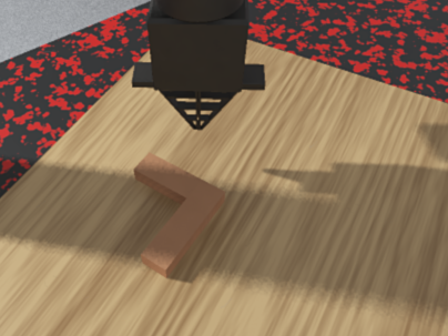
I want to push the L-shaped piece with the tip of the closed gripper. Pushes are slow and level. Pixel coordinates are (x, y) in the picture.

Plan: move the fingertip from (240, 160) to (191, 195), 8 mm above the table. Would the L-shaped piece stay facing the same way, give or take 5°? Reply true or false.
true
